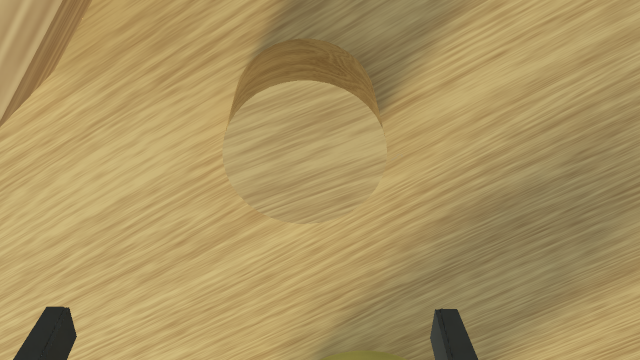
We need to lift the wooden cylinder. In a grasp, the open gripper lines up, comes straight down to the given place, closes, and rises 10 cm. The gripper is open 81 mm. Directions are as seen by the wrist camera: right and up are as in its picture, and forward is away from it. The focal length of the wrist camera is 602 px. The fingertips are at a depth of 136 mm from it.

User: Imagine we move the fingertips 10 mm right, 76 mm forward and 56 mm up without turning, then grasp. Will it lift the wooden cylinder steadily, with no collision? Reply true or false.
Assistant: true

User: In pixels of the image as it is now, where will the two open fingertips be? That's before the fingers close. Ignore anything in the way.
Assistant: (189, 112) and (419, 115)

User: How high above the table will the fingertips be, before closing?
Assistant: 15 mm
